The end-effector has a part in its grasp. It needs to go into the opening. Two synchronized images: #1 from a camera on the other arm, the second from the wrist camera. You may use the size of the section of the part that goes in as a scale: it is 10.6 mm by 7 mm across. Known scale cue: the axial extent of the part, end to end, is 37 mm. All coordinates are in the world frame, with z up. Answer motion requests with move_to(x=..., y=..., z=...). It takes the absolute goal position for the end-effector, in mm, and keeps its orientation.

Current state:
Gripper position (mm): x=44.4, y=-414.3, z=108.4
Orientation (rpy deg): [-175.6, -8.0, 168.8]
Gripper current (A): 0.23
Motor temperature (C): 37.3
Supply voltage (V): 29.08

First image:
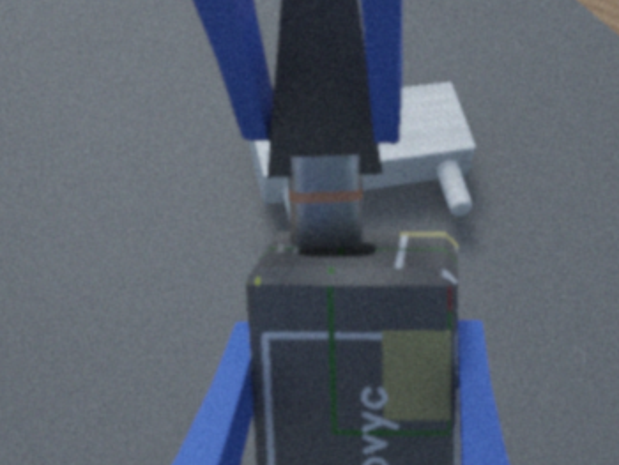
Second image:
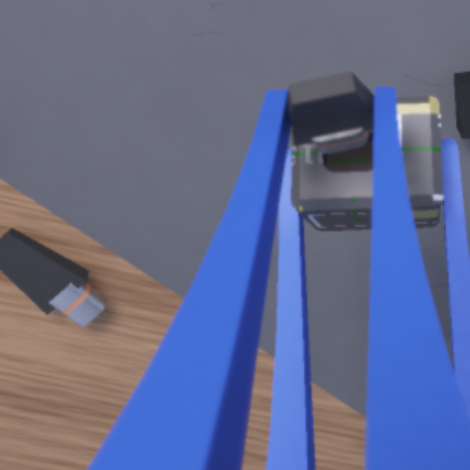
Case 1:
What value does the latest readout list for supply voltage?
29.08 V
